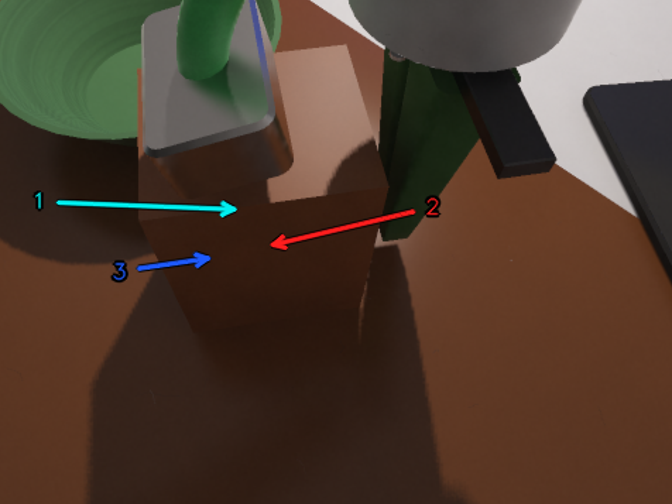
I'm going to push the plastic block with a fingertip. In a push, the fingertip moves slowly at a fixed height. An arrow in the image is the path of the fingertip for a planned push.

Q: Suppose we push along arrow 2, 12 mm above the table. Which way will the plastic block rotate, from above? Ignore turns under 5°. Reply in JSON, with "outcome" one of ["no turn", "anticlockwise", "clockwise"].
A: {"outcome": "no turn"}

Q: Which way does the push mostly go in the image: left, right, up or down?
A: left

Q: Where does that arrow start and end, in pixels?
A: From (412, 211) to (273, 244)
